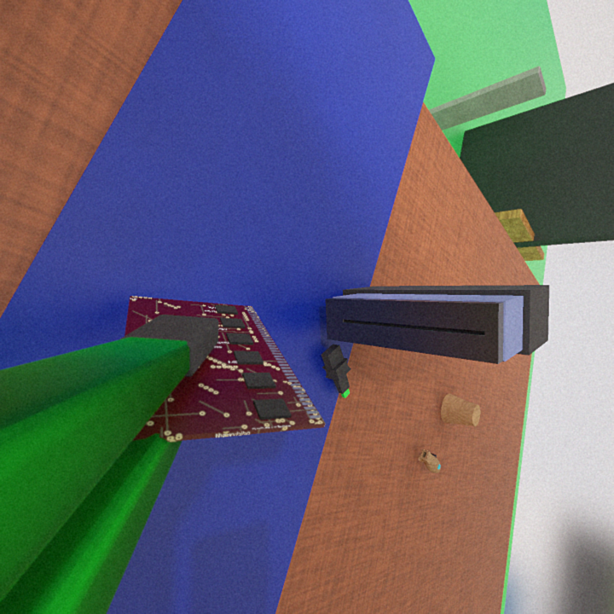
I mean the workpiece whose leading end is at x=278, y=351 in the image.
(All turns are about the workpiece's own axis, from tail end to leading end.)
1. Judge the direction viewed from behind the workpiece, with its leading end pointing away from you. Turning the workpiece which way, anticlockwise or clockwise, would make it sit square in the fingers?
Anticlockwise
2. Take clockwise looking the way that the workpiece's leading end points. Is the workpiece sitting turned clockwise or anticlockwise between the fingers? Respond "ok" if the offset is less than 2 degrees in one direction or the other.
Clockwise
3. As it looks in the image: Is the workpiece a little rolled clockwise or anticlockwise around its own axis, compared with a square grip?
Clockwise
